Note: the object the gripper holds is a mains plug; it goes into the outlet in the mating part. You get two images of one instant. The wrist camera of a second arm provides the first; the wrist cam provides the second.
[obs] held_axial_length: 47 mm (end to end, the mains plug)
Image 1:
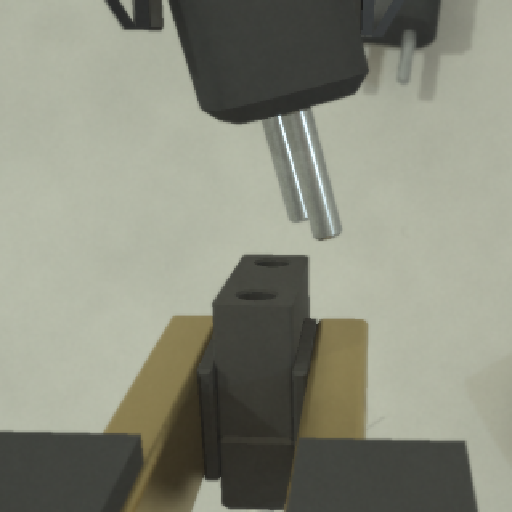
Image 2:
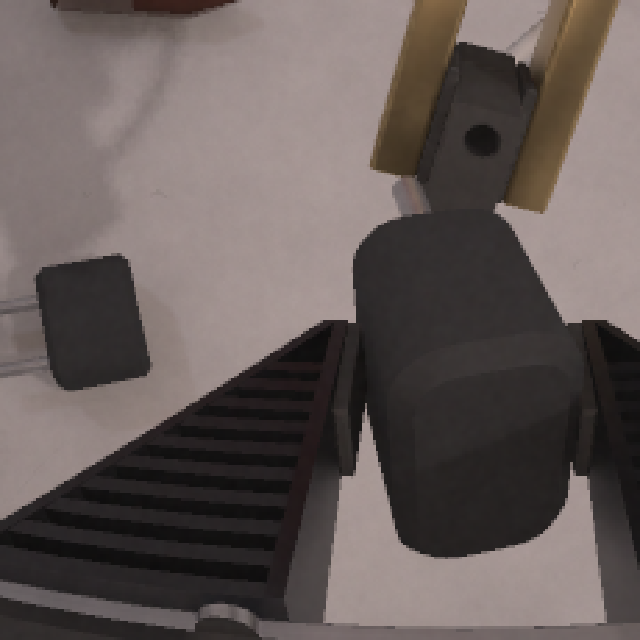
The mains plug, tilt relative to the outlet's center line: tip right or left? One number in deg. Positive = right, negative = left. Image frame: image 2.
-14.5
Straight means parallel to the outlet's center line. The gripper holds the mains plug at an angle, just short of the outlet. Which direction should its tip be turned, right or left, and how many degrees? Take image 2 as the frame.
Right, 14.5 degrees
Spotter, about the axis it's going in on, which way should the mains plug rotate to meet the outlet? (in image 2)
Clockwise
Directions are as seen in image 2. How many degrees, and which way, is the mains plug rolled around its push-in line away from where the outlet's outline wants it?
16.5° counterclockwise.
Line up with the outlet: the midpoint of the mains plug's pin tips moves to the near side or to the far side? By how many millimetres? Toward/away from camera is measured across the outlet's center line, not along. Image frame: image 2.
5.3 mm to the near side
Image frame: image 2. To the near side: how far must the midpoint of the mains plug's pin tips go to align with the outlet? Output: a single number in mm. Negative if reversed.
5.3
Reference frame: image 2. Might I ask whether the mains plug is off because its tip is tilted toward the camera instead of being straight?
Yes
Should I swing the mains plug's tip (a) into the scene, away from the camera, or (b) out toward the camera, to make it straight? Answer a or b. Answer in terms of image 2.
a
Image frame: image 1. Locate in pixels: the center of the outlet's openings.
(265, 277)
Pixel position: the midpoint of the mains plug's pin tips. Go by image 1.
(314, 227)
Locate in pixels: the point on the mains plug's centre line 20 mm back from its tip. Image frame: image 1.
(279, 94)
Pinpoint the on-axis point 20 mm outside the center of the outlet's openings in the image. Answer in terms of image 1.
(262, 137)
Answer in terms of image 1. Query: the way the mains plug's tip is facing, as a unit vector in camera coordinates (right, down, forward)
[0.23, 0.90, 0.37]
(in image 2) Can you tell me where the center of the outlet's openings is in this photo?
(464, 195)
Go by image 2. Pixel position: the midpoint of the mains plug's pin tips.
(407, 241)
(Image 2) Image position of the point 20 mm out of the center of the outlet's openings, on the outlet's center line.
(463, 264)
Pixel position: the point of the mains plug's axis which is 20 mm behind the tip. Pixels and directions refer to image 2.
(436, 323)
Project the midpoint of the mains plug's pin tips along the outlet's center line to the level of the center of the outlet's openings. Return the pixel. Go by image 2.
(410, 221)
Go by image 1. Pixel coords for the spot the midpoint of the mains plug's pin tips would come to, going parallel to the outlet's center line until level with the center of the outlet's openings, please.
(315, 267)
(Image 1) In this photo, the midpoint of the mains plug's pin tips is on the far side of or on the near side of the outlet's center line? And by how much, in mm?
6.2 mm to the far side
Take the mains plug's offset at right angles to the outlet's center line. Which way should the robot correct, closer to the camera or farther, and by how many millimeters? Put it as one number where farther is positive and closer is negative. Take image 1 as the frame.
-6.2 mm
